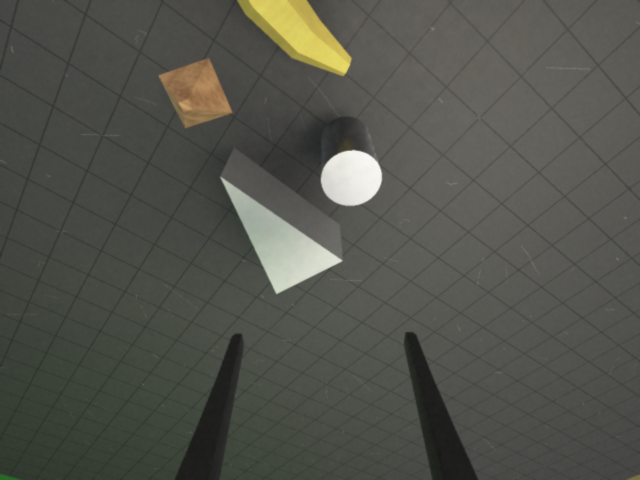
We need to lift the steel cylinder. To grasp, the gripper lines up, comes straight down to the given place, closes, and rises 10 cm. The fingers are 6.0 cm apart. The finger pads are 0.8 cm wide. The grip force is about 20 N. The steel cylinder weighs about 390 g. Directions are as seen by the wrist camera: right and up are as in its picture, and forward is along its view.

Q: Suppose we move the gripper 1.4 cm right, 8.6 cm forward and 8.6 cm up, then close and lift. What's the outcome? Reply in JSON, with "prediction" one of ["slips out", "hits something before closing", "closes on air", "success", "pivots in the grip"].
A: {"prediction": "success"}
